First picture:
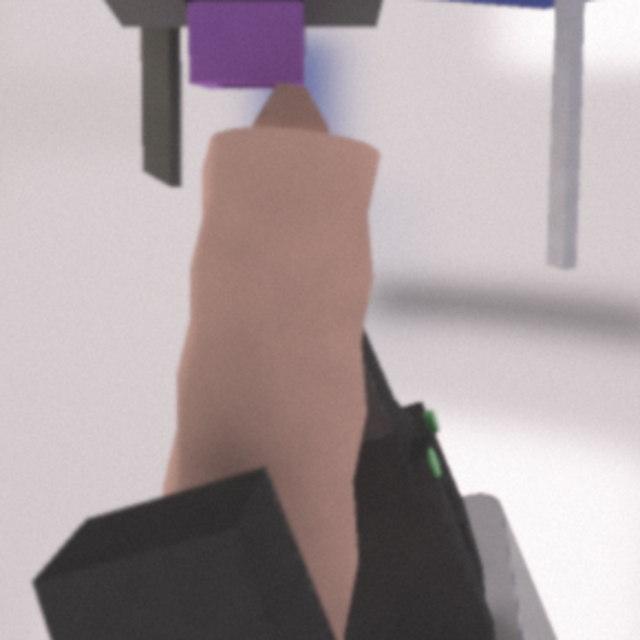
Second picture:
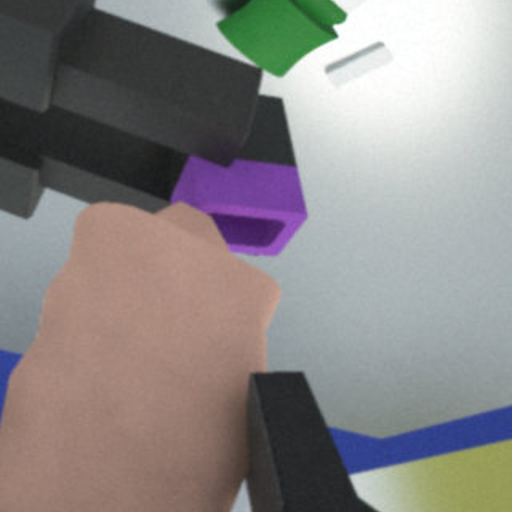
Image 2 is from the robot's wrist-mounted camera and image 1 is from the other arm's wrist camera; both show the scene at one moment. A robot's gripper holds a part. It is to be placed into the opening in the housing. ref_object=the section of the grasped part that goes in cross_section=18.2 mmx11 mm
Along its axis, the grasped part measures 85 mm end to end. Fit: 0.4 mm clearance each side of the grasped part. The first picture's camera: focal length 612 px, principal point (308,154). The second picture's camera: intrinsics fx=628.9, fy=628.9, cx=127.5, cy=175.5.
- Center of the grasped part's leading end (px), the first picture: (288,92)
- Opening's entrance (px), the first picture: (252,86)
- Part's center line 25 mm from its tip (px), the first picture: (273,250)
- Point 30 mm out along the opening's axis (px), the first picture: (254,250)
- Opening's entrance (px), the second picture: (238,230)
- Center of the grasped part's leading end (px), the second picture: (191,213)
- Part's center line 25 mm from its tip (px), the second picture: (159,321)
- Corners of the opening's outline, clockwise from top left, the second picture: (205,211), (289,221), (268,248), (190,240)
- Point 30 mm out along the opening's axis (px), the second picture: (255,361)
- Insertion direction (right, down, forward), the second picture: [-0.01, -0.80, 0.60]
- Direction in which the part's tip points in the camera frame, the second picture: [0.30, -0.78, 0.56]
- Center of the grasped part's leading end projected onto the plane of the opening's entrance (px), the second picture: (190,207)
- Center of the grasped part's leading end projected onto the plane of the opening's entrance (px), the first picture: (288,82)
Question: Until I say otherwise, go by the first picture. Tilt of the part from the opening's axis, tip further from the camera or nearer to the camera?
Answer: Further
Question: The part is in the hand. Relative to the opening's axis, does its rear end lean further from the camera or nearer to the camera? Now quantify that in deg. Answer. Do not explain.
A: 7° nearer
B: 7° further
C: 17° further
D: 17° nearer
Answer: D
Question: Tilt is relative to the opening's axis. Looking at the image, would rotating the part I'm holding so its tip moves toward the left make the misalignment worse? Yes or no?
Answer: No
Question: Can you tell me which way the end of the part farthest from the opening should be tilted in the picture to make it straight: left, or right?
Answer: Right
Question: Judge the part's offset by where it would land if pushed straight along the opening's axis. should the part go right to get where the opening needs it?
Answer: no
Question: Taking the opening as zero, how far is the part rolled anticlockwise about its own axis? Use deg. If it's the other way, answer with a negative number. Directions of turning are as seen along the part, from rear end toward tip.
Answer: -11
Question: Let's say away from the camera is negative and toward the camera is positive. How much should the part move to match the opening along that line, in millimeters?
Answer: -13.6 mm
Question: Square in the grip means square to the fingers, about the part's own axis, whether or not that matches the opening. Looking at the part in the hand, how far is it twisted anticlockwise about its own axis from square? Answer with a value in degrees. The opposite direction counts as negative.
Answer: -24
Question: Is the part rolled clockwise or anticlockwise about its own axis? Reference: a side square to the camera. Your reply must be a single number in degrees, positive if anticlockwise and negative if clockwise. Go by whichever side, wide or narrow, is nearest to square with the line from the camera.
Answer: -9
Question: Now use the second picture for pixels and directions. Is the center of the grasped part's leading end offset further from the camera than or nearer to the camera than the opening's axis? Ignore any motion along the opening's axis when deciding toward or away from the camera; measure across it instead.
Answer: Nearer
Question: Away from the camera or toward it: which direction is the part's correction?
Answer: Away from the camera.
